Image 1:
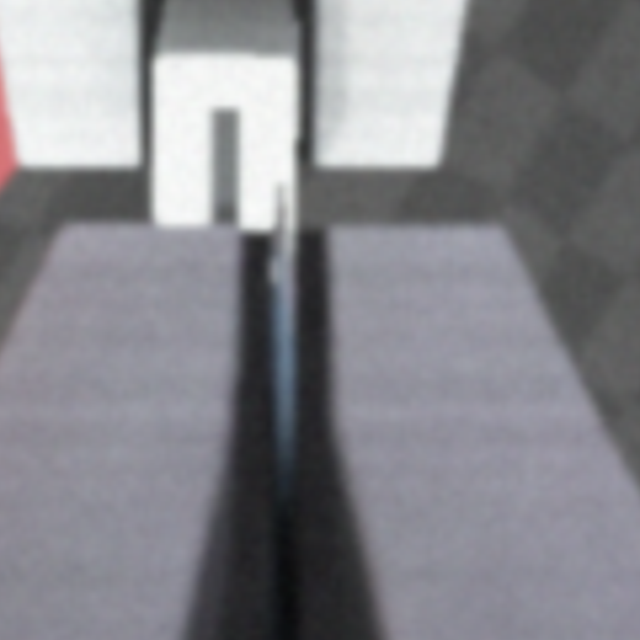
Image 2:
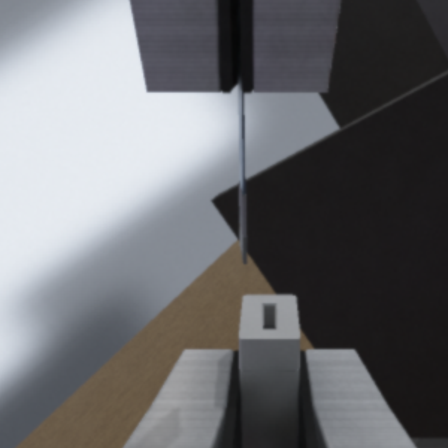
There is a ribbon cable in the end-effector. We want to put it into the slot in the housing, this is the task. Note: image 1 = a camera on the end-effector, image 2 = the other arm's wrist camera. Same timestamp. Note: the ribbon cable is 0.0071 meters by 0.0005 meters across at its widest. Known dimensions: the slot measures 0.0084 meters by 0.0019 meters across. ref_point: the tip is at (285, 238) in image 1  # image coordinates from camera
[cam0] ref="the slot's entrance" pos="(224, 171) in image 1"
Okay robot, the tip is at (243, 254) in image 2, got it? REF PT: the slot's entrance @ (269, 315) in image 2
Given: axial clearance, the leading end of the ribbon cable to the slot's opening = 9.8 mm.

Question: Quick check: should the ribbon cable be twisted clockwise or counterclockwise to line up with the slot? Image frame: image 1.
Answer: clockwise

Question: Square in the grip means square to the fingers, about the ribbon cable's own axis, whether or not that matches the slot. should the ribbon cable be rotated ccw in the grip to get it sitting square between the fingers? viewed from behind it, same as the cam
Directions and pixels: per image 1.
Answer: no

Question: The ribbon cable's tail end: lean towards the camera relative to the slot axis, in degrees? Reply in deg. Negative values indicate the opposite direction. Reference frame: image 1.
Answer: 3.0

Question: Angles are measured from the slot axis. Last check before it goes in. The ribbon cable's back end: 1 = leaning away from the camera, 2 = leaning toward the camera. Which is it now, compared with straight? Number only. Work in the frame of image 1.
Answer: 2
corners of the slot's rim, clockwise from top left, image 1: (209, 108), (239, 108), (239, 233), (210, 232)
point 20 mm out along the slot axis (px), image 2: (269, 185)
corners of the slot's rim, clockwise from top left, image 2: (263, 303), (275, 303), (275, 328), (263, 328)
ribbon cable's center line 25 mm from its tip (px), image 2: (240, 73)
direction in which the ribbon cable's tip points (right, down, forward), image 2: [0.00, 0.91, 0.40]
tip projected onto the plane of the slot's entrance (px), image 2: (244, 316)
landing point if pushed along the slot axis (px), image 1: (285, 168)

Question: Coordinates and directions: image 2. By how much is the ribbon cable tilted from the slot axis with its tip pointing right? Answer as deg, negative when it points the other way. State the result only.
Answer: -0.2
